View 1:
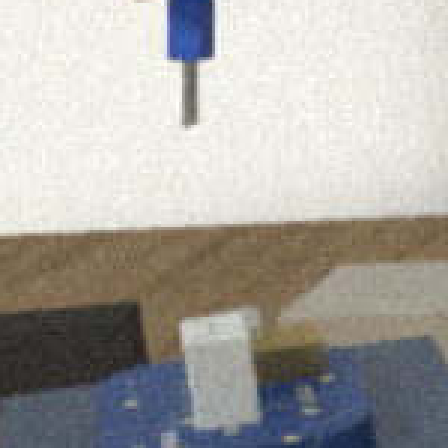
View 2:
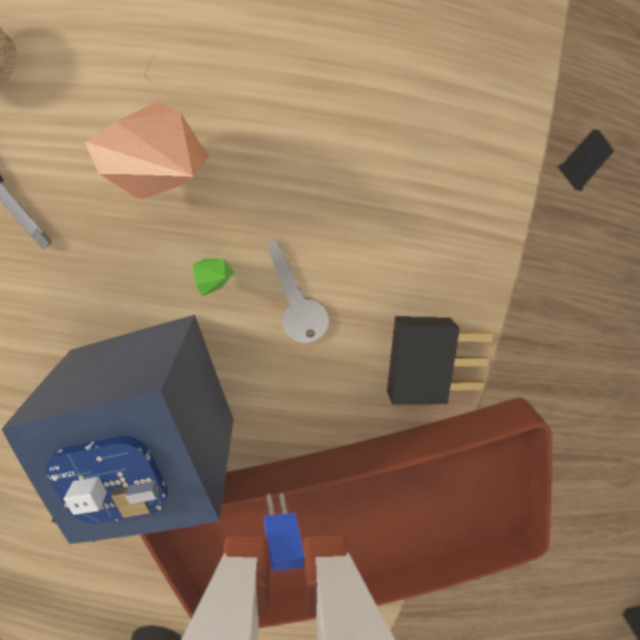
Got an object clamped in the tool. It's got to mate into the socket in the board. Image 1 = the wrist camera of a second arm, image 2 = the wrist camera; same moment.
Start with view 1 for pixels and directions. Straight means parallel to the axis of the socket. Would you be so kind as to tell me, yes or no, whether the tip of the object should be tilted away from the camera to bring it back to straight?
Yes
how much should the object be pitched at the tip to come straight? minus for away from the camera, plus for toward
-5°
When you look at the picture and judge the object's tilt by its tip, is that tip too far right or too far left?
The tip is too far left.
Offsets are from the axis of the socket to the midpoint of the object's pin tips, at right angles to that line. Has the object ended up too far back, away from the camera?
Yes
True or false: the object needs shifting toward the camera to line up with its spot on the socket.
True
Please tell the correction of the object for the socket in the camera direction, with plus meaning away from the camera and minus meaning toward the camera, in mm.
-65 mm
